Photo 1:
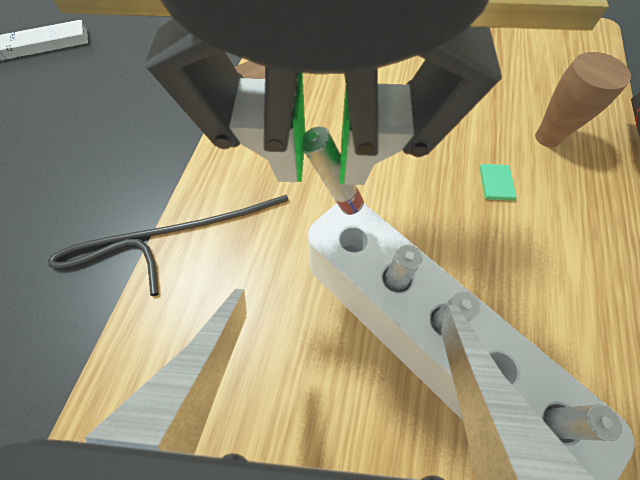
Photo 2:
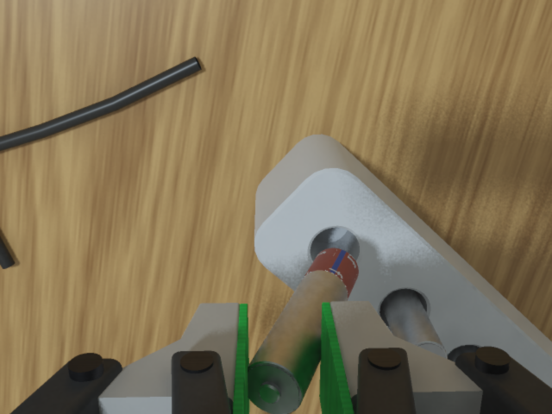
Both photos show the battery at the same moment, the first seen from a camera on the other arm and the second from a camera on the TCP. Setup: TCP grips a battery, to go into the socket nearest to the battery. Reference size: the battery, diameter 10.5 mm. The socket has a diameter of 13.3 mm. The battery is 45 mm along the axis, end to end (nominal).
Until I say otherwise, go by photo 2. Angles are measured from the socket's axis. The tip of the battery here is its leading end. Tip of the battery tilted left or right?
Right
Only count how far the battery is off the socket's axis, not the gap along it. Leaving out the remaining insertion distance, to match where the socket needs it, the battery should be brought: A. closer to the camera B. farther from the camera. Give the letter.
B
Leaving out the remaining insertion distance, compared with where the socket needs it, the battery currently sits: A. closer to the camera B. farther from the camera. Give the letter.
A
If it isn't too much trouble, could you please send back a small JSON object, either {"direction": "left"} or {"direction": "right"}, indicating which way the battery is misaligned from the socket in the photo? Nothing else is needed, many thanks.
{"direction": "left"}
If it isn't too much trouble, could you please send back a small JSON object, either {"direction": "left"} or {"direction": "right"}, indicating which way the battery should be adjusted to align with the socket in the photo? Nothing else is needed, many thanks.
{"direction": "right"}
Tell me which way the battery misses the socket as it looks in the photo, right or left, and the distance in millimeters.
Left, 0.9 millimeters
